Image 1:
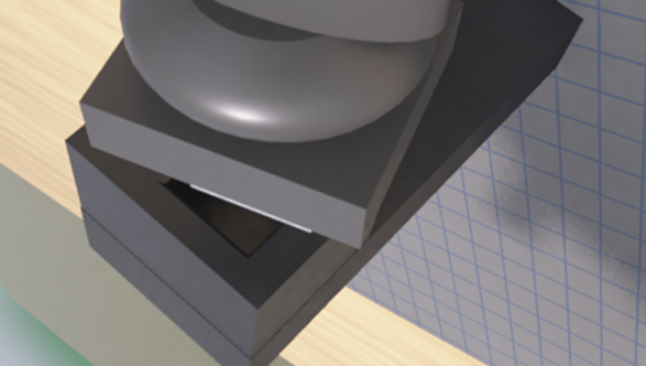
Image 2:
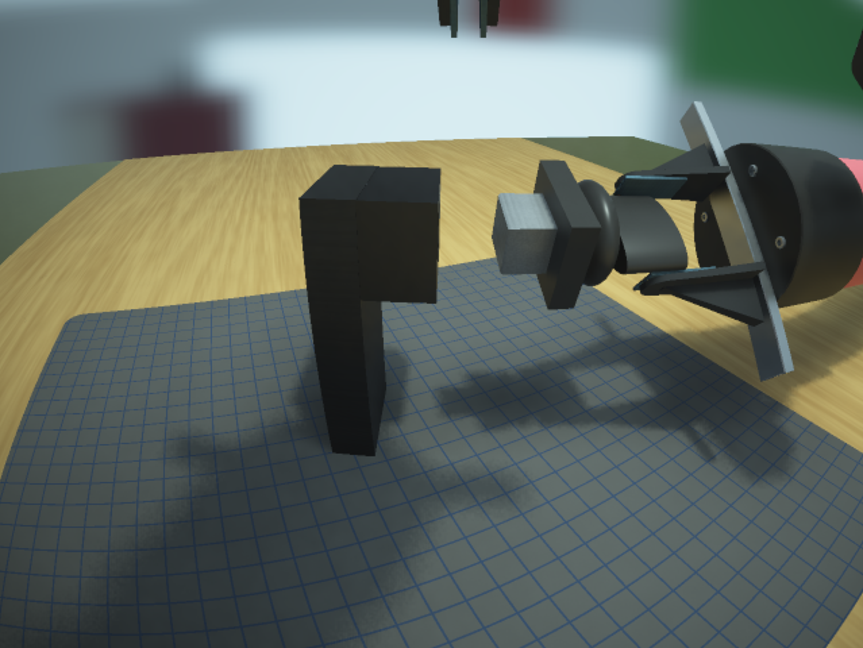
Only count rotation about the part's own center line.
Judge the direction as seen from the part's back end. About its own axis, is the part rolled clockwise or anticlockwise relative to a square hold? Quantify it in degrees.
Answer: clockwise, 24°

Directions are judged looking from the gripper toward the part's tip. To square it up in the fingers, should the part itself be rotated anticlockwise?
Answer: yes

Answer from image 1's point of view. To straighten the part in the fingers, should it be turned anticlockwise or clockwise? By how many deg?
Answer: anticlockwise, 24°

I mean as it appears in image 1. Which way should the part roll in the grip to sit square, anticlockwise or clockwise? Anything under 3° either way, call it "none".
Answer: anticlockwise
